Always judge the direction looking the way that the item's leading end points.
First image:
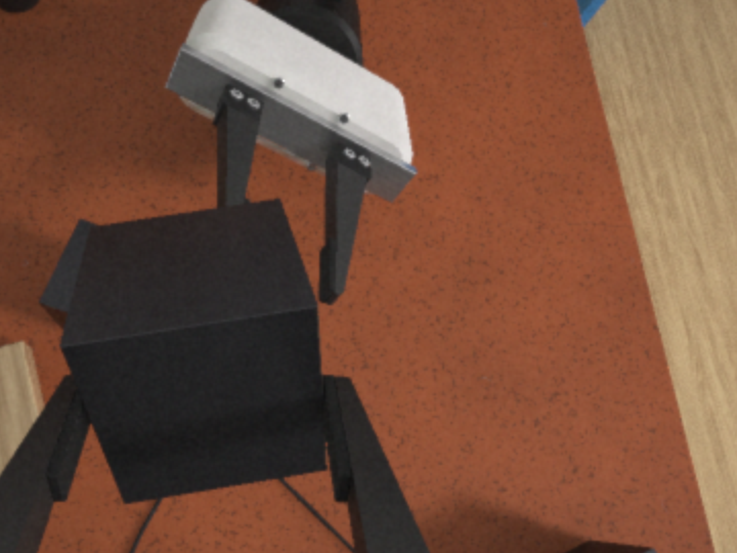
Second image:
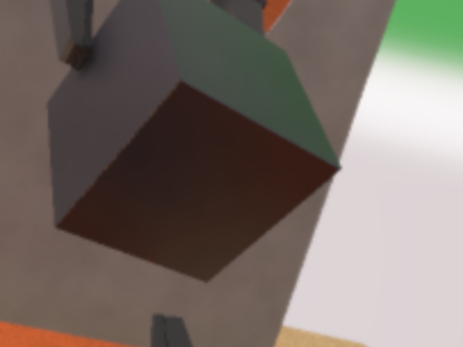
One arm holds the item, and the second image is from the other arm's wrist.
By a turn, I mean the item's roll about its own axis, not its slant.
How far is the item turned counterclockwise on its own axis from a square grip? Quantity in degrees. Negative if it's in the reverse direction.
8
